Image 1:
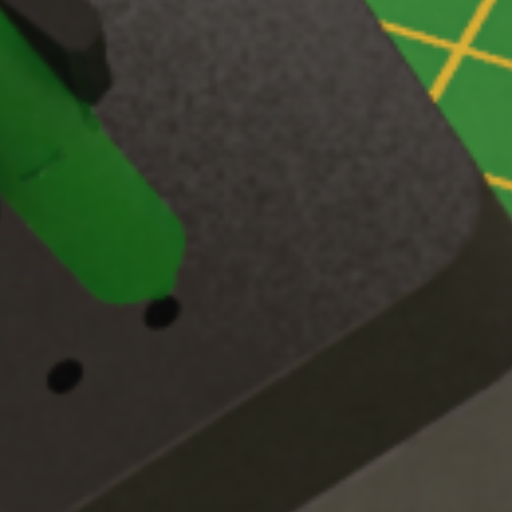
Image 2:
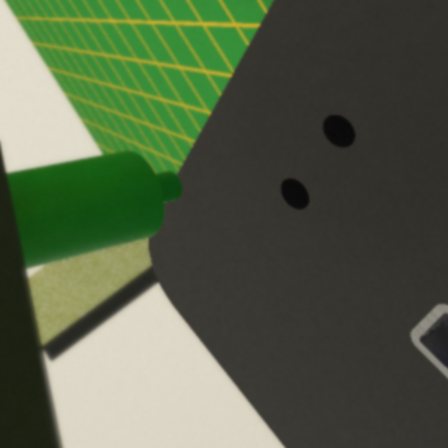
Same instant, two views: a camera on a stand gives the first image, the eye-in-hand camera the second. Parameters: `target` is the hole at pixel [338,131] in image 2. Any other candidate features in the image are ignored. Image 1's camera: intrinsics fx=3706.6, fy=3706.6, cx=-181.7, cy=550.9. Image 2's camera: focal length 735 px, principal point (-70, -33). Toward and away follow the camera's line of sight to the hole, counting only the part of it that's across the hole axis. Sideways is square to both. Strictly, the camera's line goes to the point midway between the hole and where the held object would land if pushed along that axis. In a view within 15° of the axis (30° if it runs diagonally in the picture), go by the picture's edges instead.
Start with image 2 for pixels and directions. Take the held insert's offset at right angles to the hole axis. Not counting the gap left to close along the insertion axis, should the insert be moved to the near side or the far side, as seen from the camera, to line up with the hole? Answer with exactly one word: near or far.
near
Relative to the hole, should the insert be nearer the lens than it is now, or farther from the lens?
Nearer
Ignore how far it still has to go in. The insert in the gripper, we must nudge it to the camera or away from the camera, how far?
To the camera, 19 mm.
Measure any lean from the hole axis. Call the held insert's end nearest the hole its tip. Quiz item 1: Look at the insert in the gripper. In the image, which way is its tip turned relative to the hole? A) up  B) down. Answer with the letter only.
B
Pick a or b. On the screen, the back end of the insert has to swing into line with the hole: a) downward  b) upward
a
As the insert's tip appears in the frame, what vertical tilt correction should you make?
Tip tilted up
